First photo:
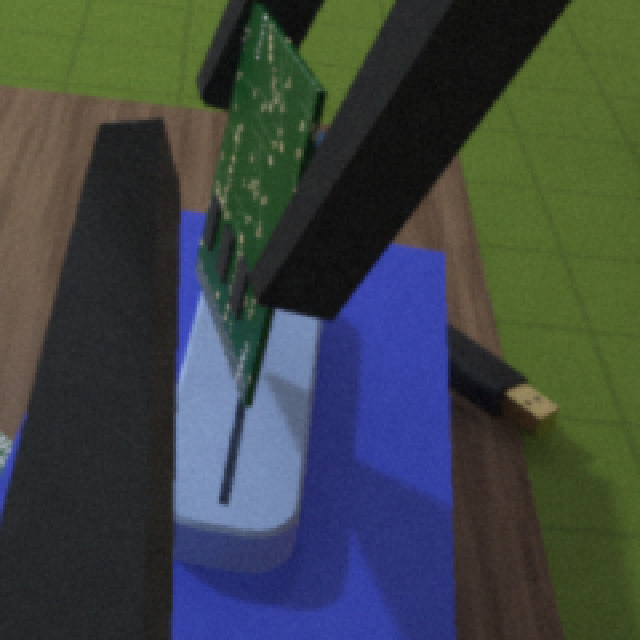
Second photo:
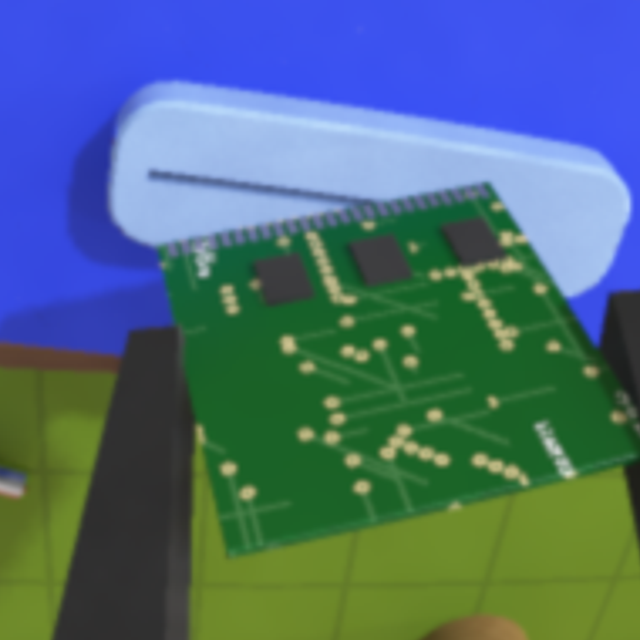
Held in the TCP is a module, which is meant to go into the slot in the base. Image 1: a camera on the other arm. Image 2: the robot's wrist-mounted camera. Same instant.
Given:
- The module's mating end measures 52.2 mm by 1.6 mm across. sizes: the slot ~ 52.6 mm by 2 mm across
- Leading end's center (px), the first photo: (220, 332)
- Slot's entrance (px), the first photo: (240, 413)
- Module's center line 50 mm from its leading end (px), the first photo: (276, 88)
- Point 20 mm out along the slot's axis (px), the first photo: (252, 329)
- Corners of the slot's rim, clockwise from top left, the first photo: (249, 335), (259, 337), (229, 504), (218, 502)
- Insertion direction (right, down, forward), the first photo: [-0.11, 0.88, 0.46]
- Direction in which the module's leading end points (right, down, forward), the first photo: [-0.20, 0.92, 0.33]
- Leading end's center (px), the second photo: (327, 214)
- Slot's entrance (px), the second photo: (303, 195)
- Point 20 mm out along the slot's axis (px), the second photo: (317, 256)
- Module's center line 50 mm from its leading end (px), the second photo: (429, 449)
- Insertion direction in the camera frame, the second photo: [-0.06, -0.57, 0.82]
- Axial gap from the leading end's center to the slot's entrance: 17.7 mm
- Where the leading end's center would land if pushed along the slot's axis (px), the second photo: (313, 164)
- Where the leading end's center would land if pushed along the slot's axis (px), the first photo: (210, 406)
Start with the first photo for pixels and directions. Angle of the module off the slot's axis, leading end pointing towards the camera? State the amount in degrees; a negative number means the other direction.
8
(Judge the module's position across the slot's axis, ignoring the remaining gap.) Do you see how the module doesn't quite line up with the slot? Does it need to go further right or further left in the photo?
It needs to go further right.
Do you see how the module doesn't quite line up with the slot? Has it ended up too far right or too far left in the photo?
It's ended up too far left.
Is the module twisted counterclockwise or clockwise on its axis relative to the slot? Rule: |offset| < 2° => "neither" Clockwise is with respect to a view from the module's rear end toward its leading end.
Counterclockwise
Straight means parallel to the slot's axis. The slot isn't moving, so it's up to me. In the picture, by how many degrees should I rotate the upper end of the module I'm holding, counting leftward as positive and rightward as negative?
4°
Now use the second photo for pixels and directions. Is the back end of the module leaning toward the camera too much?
No
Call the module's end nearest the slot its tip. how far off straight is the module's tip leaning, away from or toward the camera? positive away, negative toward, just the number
-7°
